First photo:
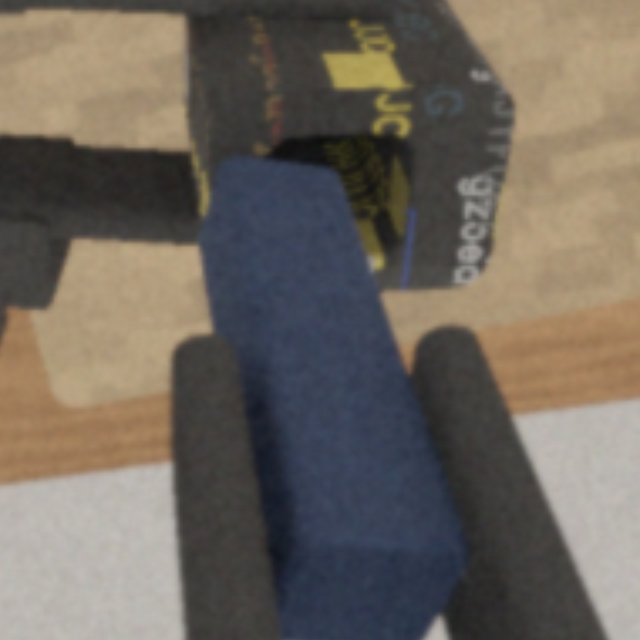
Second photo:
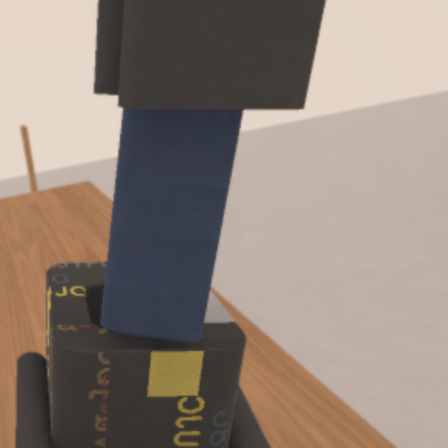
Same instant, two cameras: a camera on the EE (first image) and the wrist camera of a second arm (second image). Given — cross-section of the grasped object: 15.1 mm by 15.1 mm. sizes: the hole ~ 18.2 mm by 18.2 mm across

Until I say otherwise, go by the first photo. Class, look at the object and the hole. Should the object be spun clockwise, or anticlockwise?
anticlockwise
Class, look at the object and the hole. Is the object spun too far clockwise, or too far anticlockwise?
clockwise
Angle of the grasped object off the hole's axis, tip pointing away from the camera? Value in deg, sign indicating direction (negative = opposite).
-3.4
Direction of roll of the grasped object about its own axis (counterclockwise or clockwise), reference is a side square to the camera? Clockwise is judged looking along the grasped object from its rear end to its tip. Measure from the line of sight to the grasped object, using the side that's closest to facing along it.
clockwise
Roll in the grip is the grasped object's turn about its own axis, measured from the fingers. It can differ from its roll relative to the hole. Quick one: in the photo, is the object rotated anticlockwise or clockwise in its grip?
It's rotated clockwise in its grip.
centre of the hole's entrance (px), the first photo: x=336, y=199
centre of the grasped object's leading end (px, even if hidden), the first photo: x=266, y=208
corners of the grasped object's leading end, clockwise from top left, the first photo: x=225, y=156, x=335, y=170, x=304, y=258, x=200, y=245
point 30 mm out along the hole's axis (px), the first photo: x=390, y=361
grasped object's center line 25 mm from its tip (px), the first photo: x=302, y=351
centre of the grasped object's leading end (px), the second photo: x=149, y=318
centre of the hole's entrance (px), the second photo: x=138, y=303
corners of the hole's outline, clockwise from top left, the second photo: x=82, y=283, x=175, y=282, x=205, y=327, x=93, y=329
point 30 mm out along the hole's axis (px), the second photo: x=151, y=129
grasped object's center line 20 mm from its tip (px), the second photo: x=166, y=195
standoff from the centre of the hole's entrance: 2 mm
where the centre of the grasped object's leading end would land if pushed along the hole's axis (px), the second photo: x=148, y=327
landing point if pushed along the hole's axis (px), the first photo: x=264, y=201
